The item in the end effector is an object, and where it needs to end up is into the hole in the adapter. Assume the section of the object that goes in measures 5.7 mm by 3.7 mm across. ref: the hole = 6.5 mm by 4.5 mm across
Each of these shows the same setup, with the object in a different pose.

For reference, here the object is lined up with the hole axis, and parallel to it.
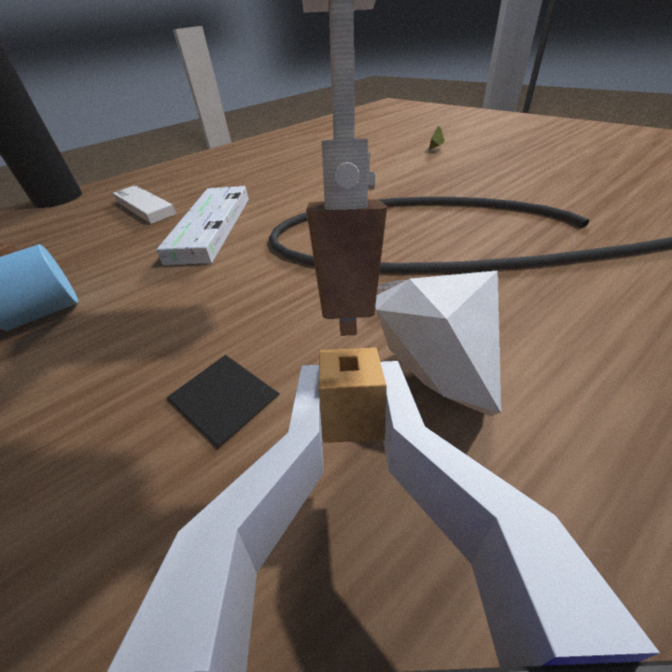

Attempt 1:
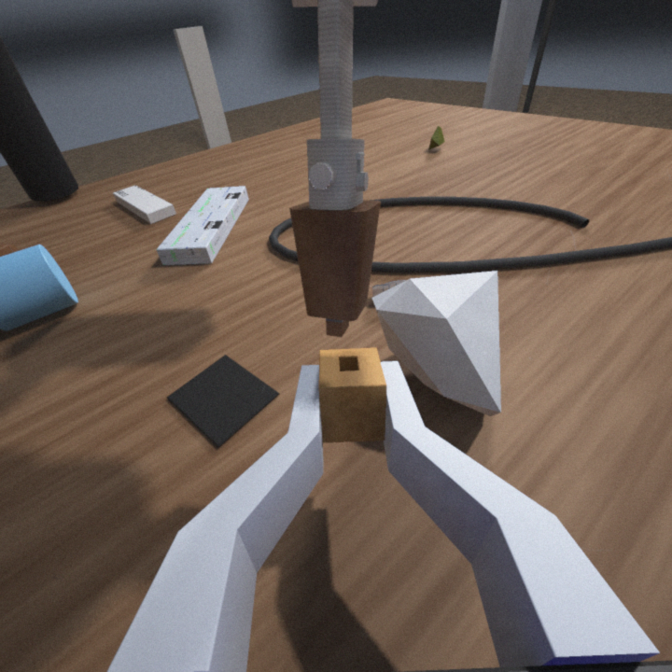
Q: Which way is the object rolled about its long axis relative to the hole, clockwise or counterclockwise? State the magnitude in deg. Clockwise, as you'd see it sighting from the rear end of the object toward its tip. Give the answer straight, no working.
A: clockwise, 19 deg
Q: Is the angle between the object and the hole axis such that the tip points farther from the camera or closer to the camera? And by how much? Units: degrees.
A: farther, 1 deg
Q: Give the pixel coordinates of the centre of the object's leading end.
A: (337,331)
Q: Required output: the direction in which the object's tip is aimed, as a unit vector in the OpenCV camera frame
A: [0.01, 0.89, 0.46]
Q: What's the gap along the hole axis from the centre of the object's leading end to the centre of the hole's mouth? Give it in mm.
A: 9 mm

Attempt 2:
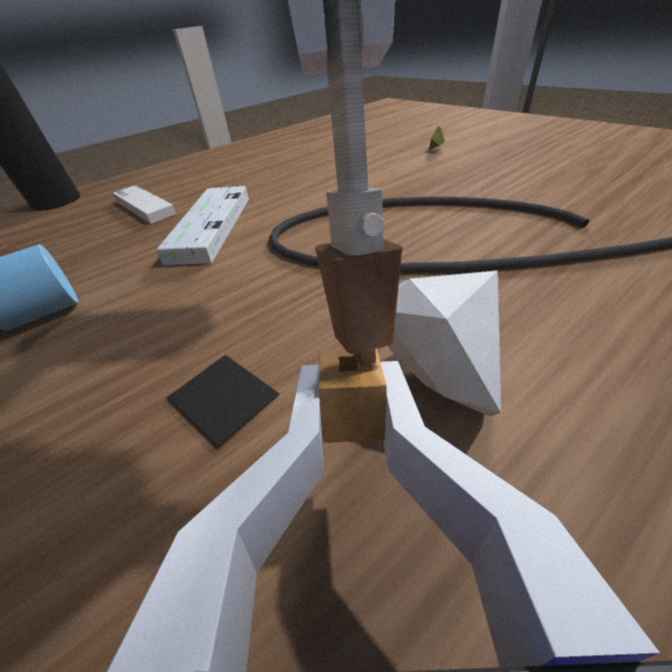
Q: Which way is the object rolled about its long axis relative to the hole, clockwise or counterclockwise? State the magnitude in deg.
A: counterclockwise, 18 deg
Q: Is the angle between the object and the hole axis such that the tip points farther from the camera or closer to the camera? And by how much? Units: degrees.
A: 0 deg
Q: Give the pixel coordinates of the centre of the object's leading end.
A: (364,359)
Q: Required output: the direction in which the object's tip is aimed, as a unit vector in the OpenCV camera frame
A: [0.10, 0.89, 0.45]
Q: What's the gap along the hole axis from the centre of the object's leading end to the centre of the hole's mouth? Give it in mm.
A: 0 mm

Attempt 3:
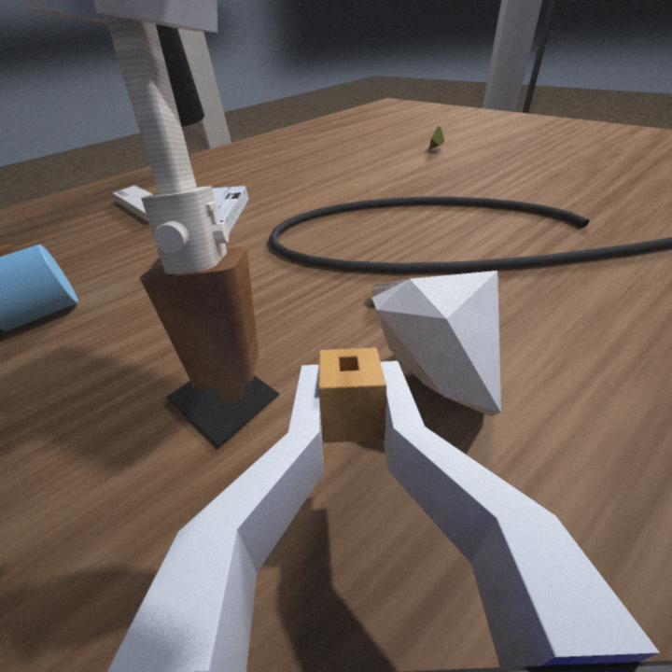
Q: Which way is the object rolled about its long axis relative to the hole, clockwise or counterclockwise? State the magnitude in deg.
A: counterclockwise, 2 deg
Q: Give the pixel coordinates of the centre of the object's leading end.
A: (234,393)
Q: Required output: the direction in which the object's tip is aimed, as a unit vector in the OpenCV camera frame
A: [0.10, 0.89, 0.45]
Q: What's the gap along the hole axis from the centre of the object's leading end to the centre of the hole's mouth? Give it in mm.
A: 3 mm

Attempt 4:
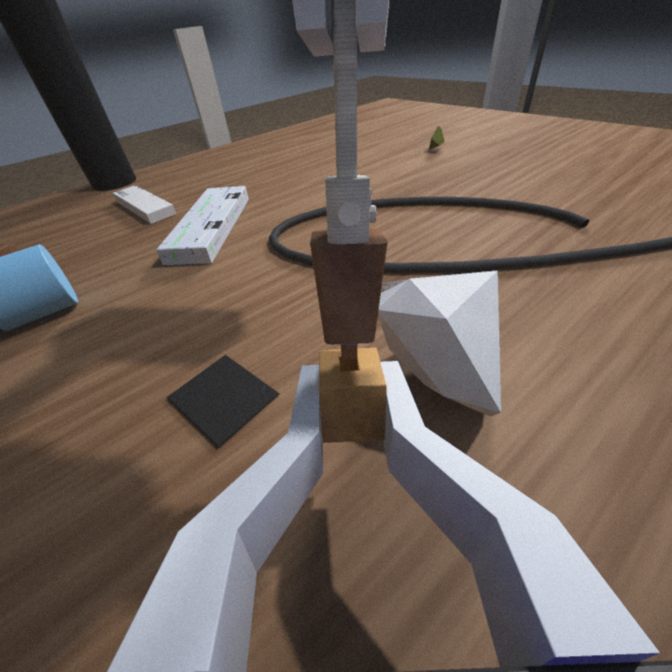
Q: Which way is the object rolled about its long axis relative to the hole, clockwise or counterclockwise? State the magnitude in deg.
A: 0 deg
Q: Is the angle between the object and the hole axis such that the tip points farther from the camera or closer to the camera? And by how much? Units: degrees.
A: 0 deg
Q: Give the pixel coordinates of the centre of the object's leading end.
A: (348,353)
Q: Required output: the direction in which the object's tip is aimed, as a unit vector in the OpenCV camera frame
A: [0.04, 0.89, 0.45]
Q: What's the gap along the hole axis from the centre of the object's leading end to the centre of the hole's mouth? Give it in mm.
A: 3 mm

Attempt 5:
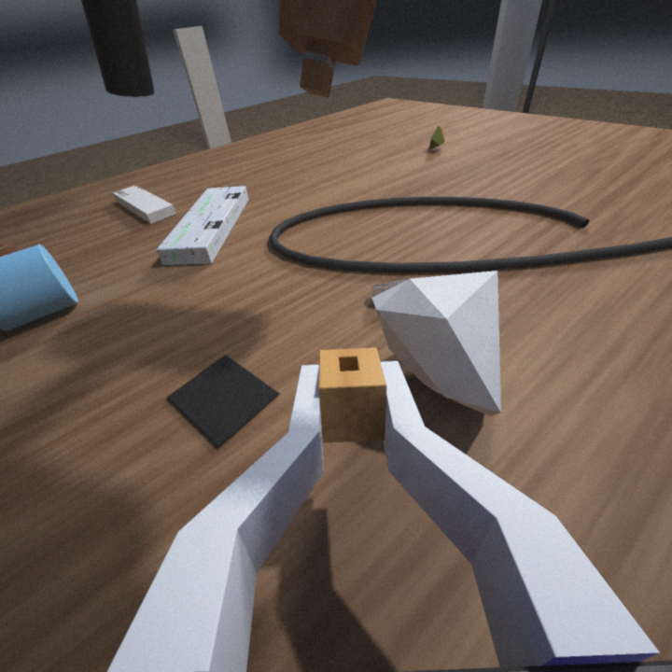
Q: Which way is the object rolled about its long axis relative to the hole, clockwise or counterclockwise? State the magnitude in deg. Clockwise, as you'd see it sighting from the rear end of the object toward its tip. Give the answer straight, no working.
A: clockwise, 13 deg
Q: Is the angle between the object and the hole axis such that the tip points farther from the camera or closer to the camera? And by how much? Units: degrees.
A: farther, 1 deg
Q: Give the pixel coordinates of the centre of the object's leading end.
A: (315,92)
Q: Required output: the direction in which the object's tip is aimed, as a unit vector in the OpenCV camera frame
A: [-0.20, 0.87, 0.45]
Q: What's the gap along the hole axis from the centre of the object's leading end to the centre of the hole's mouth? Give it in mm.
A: 55 mm

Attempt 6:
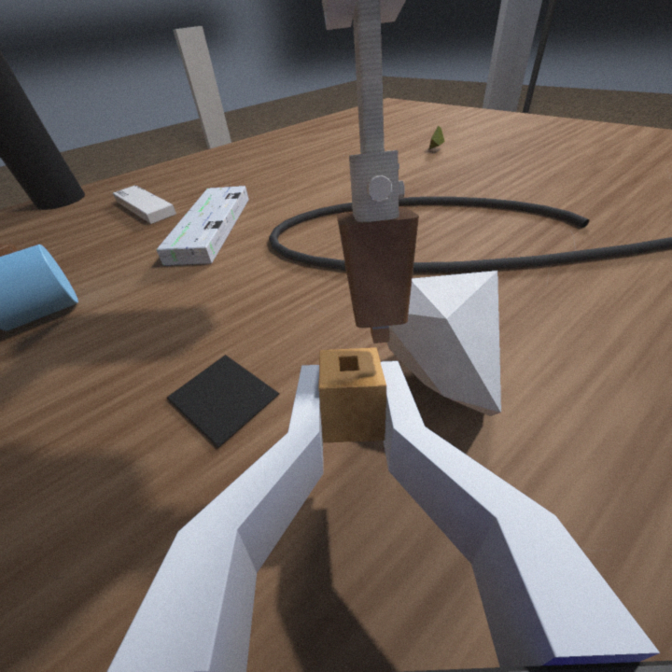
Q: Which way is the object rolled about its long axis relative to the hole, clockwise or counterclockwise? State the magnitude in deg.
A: 0 deg
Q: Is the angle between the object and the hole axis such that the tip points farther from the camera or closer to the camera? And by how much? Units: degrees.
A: 0 deg
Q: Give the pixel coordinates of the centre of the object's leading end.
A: (379,337)
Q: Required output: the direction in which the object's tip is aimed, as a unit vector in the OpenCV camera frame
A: [0.10, 0.89, 0.45]
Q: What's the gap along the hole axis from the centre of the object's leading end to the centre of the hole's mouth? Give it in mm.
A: 7 mm

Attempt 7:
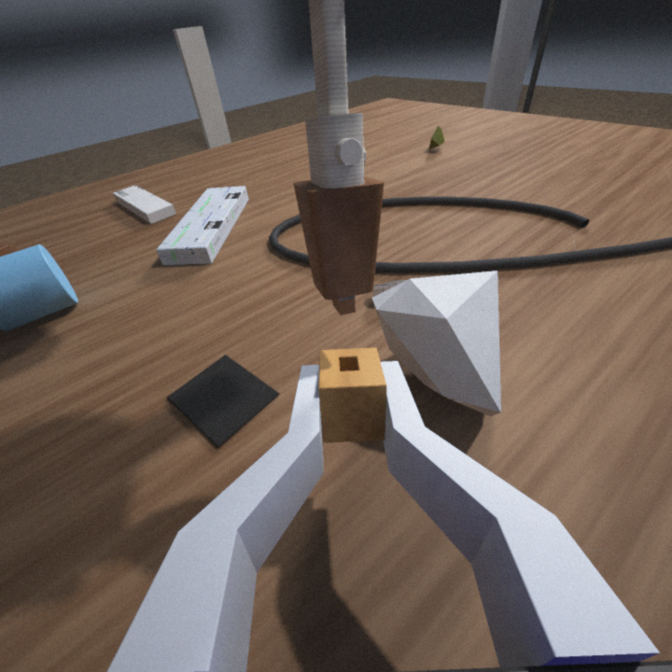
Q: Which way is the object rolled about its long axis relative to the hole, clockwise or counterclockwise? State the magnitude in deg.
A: counterclockwise, 16 deg
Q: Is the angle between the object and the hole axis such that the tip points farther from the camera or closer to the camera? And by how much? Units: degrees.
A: farther, 4 deg
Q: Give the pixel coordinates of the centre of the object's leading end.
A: (343,309)
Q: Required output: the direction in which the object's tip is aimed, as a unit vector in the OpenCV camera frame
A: [0.07, 0.86, 0.51]
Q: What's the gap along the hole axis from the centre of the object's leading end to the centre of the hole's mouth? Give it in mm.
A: 13 mm
